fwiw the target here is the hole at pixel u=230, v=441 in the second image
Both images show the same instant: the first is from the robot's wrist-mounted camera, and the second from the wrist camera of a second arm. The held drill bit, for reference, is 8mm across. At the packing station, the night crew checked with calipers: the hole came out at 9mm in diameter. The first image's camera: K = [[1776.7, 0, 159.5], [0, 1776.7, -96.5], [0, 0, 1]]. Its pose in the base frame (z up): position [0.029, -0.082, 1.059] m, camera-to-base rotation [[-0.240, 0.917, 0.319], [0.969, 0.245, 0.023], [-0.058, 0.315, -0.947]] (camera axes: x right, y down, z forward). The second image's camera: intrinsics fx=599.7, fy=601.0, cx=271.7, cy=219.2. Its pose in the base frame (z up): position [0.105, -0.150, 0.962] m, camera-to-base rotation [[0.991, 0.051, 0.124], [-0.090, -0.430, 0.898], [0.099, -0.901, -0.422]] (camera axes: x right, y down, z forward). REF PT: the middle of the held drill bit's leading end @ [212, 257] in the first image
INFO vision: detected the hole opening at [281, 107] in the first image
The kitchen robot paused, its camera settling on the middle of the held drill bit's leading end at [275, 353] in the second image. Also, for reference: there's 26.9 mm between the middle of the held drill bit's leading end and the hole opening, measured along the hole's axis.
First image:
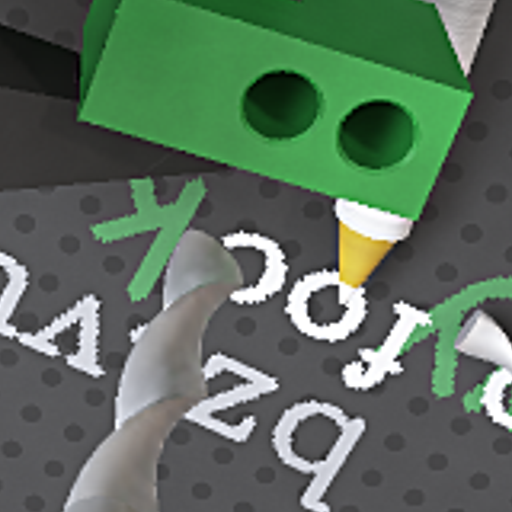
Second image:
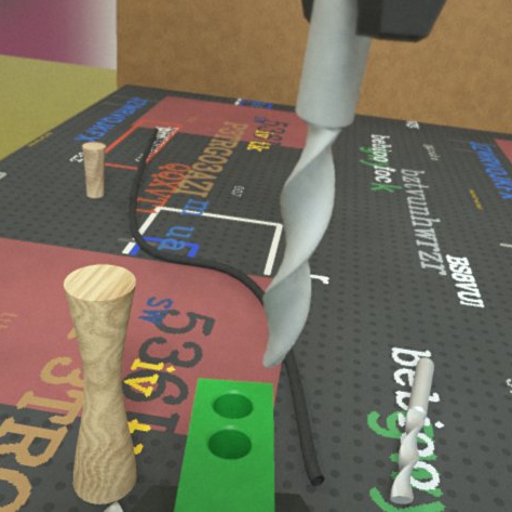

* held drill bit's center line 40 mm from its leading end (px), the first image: [124, 490]
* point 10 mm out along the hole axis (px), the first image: [289, 146]
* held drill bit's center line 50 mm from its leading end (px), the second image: [329, 89]
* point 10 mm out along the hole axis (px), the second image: [233, 401]
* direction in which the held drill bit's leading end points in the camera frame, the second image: [-0.14, 0.82, 0.55]
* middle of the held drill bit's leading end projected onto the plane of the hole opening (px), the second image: [263, 471]
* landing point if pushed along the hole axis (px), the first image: [202, 139]

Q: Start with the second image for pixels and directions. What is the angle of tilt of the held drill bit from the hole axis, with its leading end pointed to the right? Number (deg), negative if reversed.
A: -3

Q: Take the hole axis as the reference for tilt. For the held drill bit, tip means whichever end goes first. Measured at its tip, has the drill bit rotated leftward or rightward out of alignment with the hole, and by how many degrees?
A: Leftward, 3°

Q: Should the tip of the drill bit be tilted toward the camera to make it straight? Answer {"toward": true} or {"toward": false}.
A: {"toward": true}

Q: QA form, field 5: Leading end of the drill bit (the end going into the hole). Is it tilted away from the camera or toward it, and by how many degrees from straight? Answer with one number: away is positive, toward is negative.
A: 13°

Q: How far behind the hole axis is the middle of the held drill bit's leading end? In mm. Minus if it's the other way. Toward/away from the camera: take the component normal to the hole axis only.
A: -7

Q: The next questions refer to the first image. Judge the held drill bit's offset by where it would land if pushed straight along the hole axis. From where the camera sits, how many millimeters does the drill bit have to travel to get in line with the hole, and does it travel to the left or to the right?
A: 10 mm, to the right

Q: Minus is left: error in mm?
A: -10 mm
